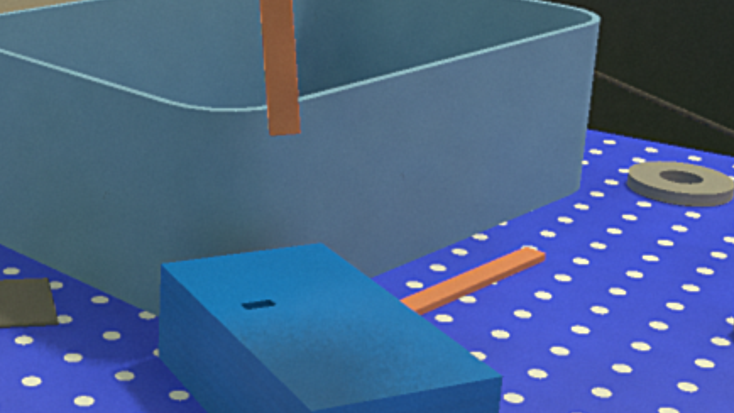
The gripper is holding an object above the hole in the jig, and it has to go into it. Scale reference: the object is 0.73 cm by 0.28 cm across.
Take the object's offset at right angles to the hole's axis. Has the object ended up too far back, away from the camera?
Yes
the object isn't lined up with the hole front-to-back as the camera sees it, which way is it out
back, away from the camera
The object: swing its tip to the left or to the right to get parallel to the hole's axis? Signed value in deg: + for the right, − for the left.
-7
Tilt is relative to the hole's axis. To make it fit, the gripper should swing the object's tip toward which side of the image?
Left
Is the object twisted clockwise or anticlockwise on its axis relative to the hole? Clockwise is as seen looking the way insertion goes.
clockwise
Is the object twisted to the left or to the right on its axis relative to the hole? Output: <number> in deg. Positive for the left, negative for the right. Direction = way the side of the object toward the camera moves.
22
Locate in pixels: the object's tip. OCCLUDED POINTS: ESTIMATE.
(284, 133)
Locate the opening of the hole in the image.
(258, 304)
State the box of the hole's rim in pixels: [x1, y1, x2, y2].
[239, 299, 277, 310]
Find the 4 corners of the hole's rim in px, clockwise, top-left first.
(239, 303), (270, 299), (277, 305), (246, 310)
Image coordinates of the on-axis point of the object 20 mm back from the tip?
(279, 50)
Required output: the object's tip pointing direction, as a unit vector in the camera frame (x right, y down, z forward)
[0.09, 0.96, 0.27]
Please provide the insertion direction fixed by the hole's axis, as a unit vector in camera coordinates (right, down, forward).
[-0.03, 0.96, 0.28]
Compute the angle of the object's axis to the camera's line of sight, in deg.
73 deg
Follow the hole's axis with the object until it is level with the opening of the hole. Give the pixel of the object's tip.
(275, 302)
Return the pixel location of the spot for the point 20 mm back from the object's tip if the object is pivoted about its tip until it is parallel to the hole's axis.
(289, 50)
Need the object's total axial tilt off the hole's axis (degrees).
7 deg
